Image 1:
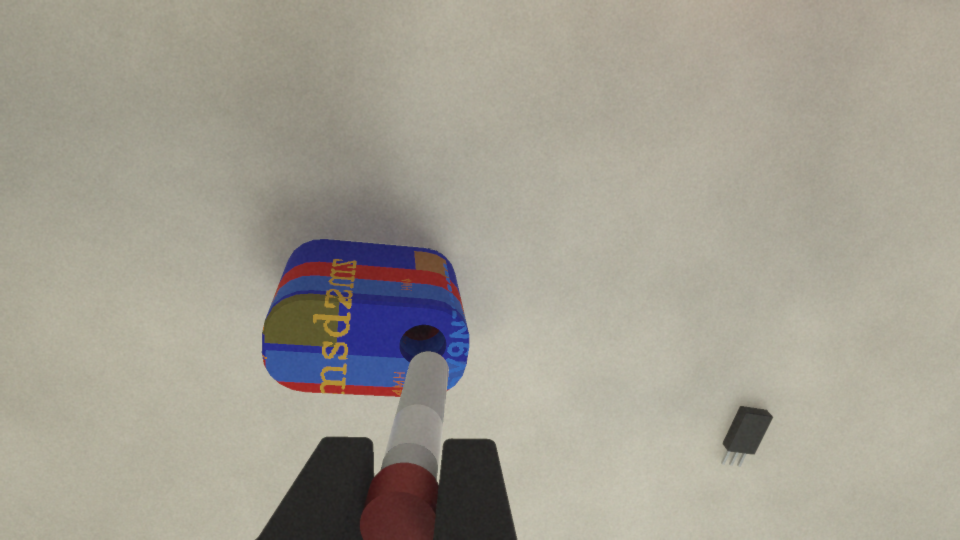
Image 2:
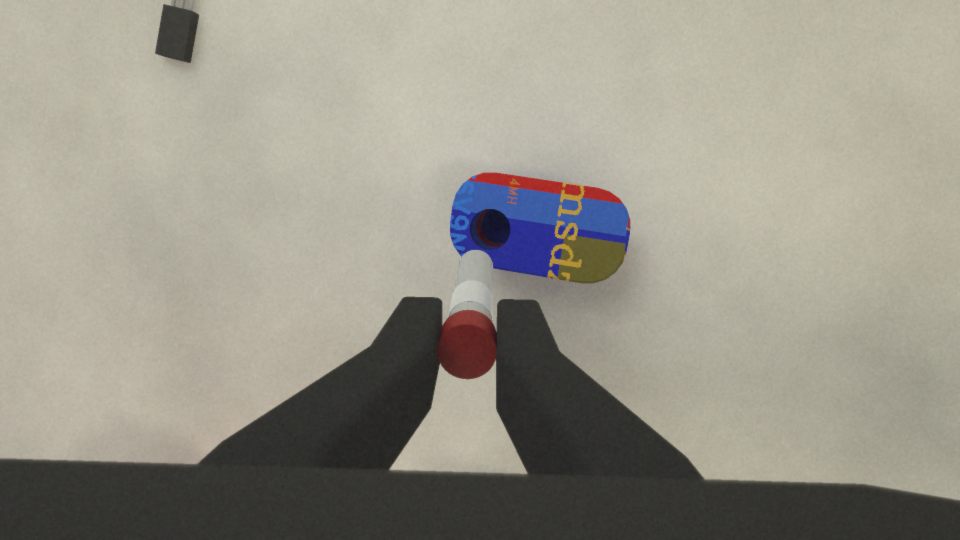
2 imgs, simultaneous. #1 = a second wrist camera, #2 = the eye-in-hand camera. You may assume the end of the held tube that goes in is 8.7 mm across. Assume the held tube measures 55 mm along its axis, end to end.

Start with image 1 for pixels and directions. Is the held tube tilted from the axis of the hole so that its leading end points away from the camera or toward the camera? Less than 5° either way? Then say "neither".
away
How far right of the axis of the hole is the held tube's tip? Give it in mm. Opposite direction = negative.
0.9
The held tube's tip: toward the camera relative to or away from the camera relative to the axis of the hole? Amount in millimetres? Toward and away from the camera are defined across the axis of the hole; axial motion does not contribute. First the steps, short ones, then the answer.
Leading end at [428, 368], hole at [422, 345]
Gap along the axis ≈ 23.8 mm
Pushed straight in, it lands at [423, 317]
Its miss has a component of 27.4 px toward the camera
Scale that way ≈ 3.46 px/mm
Offset = 27.4 / 3.46 = 7.9 mm
Answer: 7.9 mm toward
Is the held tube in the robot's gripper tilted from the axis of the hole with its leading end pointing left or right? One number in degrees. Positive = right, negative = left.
6
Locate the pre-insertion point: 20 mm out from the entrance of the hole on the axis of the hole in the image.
[426, 389]
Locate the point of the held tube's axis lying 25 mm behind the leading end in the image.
[418, 422]
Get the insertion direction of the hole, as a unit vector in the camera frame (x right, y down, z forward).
[-0.13, -0.40, 0.91]
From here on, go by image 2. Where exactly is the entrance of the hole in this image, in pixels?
[489, 229]
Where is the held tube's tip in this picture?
[475, 265]
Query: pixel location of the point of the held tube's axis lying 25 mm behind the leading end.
[472, 296]
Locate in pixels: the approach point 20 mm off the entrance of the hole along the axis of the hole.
[480, 233]
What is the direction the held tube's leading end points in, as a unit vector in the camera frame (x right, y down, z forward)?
[0.02, -0.29, 0.96]
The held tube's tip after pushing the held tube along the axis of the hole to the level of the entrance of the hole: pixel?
[488, 256]
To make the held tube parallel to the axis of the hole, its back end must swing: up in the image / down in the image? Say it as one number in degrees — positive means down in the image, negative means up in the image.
-10
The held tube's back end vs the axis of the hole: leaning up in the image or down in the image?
down
